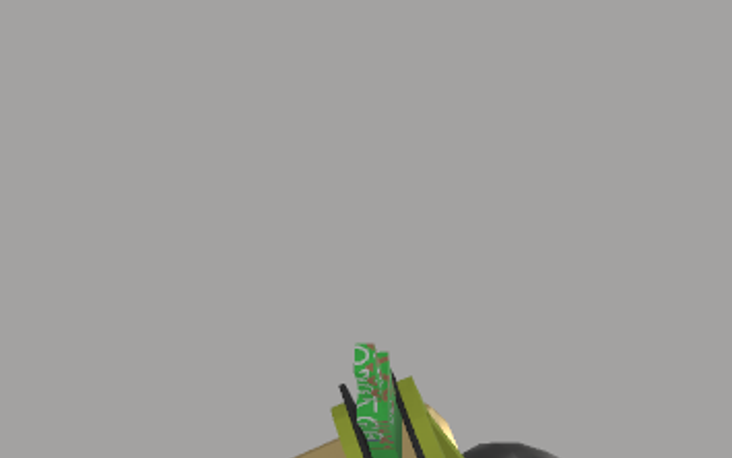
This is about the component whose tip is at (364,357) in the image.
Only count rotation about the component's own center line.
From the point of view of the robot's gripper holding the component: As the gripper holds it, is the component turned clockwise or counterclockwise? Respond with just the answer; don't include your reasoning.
counterclockwise
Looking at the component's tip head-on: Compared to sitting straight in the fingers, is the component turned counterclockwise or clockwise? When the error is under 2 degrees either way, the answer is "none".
clockwise
